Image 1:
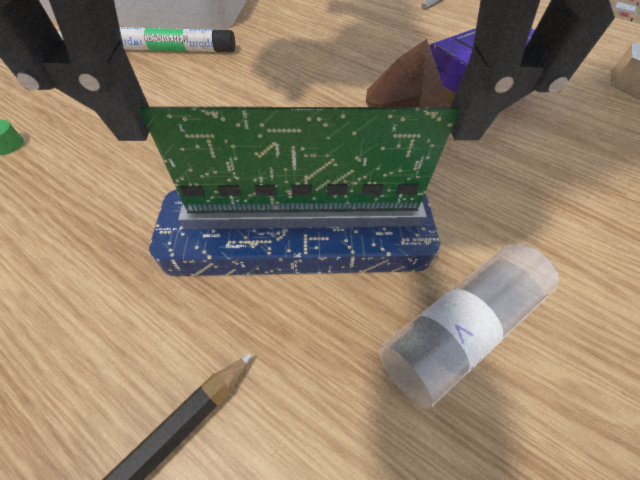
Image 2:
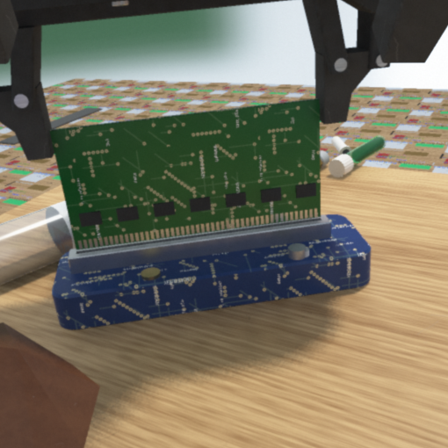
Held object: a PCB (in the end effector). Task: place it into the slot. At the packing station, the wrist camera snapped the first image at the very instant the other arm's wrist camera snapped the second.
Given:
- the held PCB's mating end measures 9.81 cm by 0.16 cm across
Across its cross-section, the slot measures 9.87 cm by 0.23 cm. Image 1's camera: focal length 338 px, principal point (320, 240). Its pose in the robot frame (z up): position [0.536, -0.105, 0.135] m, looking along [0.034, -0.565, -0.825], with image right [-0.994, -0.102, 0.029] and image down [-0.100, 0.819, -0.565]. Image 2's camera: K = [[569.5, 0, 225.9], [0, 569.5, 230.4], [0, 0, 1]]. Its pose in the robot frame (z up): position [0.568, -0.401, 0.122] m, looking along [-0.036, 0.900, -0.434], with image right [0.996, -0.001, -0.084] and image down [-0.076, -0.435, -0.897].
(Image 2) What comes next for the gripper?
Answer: It's lined up and straight, so guide it straight in.
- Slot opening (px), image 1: (304, 210)
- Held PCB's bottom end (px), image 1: (304, 208)
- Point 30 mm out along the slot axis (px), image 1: (303, 156)
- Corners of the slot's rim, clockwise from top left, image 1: (192, 209), (413, 206), (414, 210), (191, 213)
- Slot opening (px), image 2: (201, 235)
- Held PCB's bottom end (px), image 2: (200, 232)
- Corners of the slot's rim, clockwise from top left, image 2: (81, 250), (315, 218), (317, 220), (80, 253)
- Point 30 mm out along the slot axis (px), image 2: (192, 164)
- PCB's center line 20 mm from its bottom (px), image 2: (195, 185)
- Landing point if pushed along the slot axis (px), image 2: (201, 235)
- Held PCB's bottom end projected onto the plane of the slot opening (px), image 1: (304, 210)
